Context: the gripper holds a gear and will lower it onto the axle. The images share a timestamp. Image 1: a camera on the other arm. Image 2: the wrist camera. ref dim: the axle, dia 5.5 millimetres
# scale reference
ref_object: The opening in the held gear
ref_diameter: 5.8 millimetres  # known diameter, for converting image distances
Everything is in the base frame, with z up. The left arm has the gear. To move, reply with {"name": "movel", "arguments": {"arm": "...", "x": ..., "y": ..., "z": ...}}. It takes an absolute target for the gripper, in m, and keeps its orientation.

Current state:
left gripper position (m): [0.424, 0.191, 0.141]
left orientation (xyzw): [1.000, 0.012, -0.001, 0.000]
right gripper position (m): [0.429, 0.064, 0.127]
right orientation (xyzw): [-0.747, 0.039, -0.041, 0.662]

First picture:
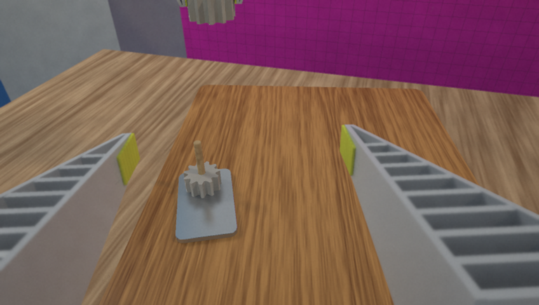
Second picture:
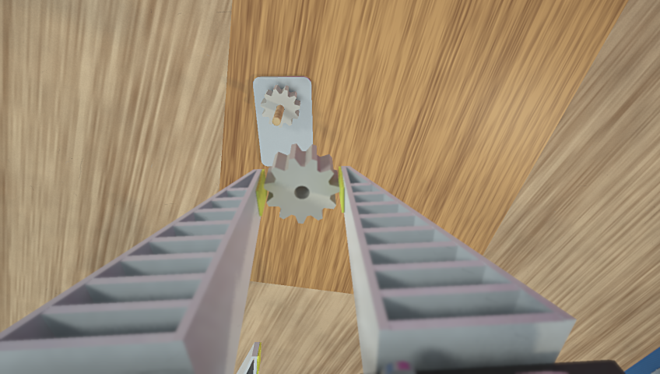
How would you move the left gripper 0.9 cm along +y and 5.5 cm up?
{"name": "movel", "arguments": {"arm": "left", "x": 0.424, "y": 0.200, "z": 0.196}}
